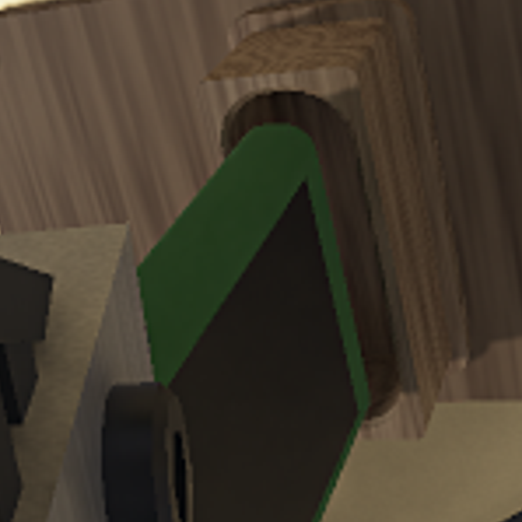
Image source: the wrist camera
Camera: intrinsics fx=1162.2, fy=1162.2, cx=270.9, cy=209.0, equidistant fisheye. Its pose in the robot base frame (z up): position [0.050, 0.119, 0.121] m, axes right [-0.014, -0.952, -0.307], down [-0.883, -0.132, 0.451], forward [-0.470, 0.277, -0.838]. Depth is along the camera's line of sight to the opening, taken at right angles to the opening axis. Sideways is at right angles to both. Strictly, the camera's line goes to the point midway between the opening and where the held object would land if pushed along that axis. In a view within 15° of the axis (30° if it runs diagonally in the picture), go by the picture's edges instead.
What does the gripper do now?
It's lined up and straight, so slide it straight in.

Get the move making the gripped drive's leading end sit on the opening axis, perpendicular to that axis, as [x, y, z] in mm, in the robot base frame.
[-0.5, 0.0, 0.0]

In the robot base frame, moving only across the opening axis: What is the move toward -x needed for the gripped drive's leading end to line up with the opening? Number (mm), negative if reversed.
0.5

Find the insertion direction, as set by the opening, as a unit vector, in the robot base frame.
[0.00, 0.00, -1.00]

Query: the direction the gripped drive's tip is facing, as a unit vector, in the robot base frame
[0.00, 0.00, -1.00]
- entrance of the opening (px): (316, 271)
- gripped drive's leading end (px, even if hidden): (310, 277)
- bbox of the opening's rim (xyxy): [228, 92, 396, 424]
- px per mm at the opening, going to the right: 9.6
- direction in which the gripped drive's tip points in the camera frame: [0.31, -0.45, 0.84]
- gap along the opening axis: 2.2 mm
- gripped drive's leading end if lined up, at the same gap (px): (310, 282)
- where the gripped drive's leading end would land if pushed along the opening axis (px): (316, 267)
